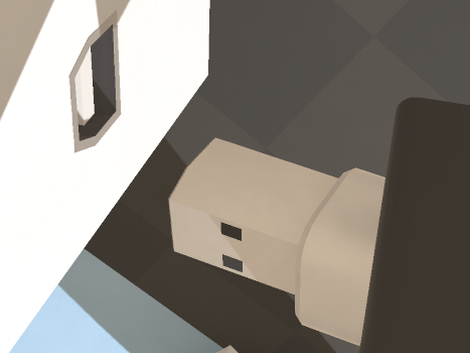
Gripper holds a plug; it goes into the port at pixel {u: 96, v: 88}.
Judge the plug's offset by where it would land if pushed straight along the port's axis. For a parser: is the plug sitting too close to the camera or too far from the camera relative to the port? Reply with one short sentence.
It is too close to the camera.
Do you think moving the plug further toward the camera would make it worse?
Yes
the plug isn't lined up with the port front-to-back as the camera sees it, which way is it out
forward, toward the camera
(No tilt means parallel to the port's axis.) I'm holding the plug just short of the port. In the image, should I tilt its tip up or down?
Down
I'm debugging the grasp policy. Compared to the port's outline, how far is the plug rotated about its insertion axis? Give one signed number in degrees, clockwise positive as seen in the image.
-7°
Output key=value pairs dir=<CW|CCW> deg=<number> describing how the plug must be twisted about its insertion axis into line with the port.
dir=CW deg=7
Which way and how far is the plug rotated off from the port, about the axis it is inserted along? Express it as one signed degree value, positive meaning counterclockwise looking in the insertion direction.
+7°
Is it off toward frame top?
No
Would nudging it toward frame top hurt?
No
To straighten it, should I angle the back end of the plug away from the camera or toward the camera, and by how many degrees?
Away from the camera, 10 degrees
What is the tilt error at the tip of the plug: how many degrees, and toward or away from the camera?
10° away from the camera
